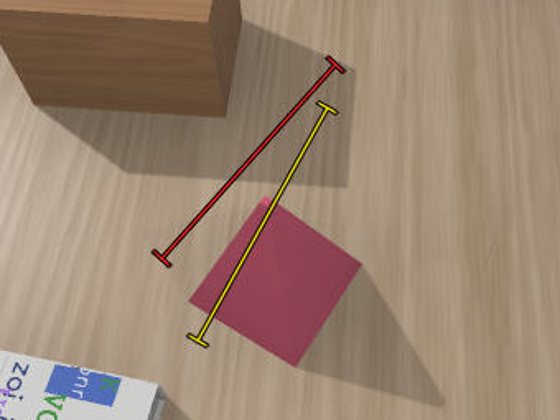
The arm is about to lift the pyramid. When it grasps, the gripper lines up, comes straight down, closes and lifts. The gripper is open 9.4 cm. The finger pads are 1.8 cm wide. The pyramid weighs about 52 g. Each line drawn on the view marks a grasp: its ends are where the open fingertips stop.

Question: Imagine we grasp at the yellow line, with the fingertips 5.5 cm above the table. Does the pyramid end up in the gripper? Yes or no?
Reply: Yes
